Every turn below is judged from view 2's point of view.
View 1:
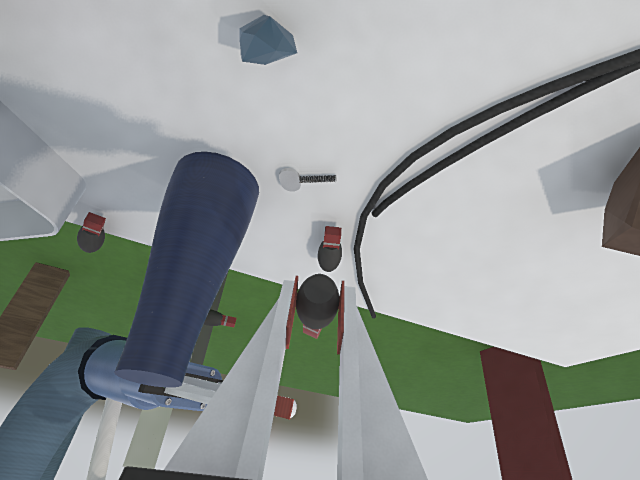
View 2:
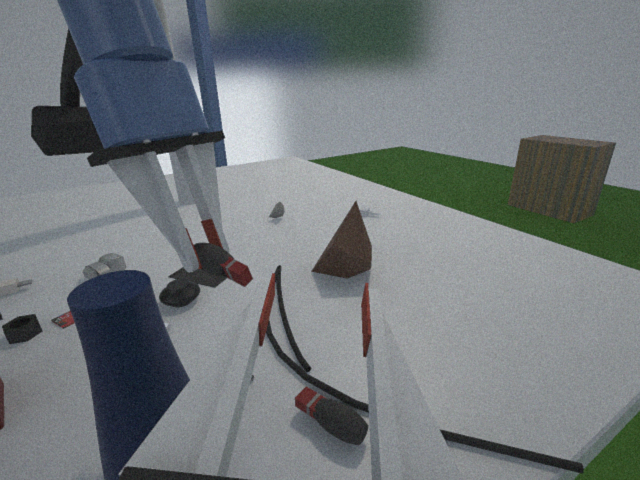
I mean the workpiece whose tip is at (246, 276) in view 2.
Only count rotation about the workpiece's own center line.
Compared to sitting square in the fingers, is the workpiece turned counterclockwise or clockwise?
counterclockwise
